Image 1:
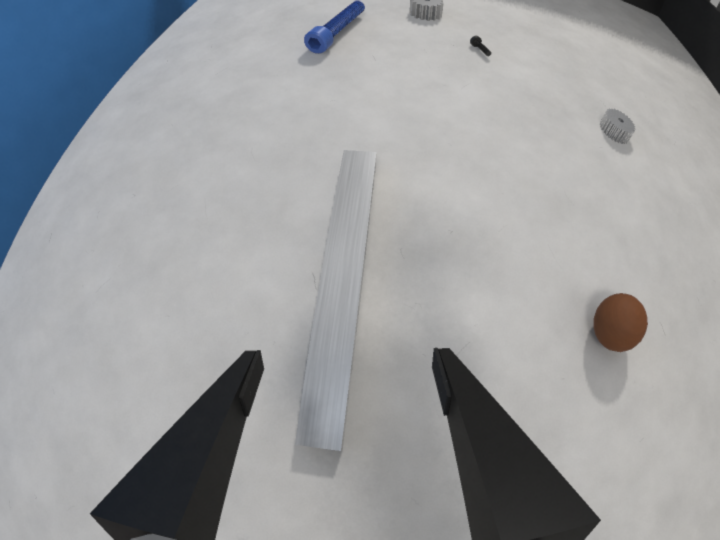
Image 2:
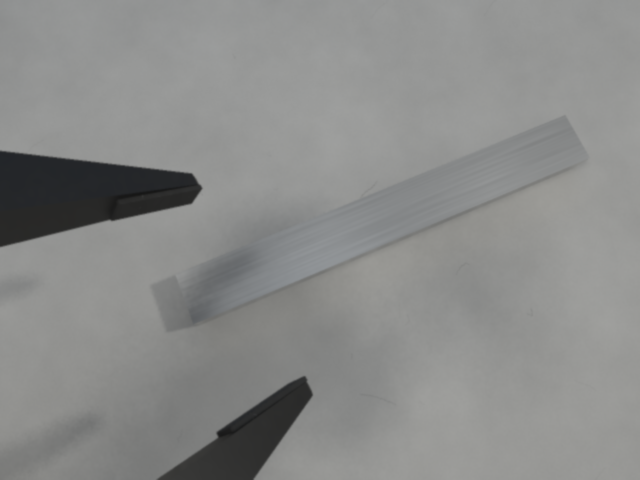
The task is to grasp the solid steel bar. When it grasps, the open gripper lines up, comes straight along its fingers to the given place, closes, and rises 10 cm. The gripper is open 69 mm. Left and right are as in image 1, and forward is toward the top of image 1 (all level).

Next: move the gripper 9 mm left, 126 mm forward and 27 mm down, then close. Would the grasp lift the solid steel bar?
No.
